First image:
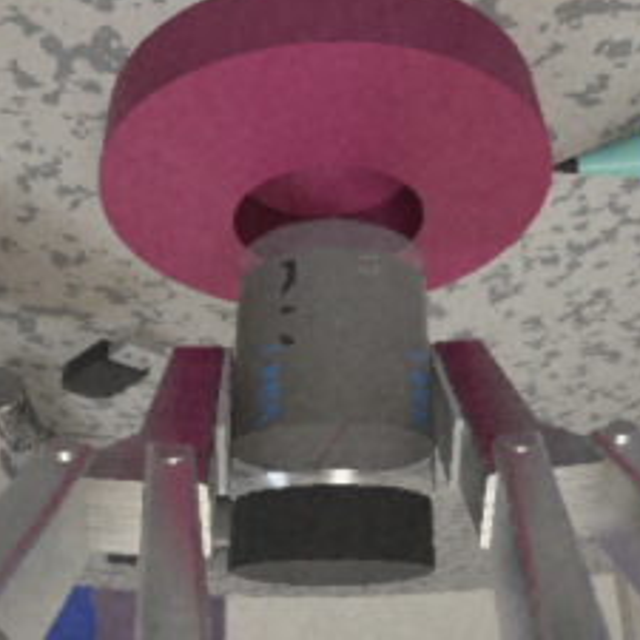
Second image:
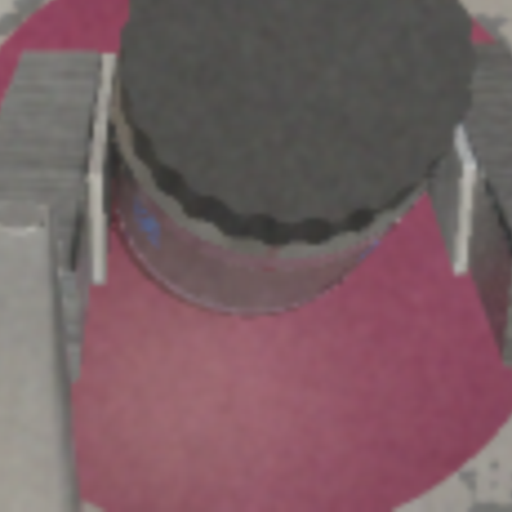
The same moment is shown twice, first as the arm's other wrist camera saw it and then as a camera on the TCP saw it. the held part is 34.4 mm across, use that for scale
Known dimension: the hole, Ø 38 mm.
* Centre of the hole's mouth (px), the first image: (328, 223)
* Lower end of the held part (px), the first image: (331, 258)
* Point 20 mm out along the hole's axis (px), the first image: (333, 311)
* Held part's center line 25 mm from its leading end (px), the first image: (331, 380)
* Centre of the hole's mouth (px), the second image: (246, 183)
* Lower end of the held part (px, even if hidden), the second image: (250, 189)
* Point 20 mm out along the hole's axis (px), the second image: (253, 159)
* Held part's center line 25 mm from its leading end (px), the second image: (267, 143)
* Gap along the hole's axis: 9.7 mm
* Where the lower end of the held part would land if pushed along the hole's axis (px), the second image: (247, 199)
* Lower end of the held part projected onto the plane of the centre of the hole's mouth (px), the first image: (329, 216)

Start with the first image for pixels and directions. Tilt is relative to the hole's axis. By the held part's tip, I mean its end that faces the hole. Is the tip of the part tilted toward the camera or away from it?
toward

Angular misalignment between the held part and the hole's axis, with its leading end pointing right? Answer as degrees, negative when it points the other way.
2

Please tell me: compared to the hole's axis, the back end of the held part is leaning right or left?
Left

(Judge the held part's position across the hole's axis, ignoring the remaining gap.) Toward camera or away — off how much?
2.3 mm toward the camera.

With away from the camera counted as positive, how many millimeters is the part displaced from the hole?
-2.3 mm
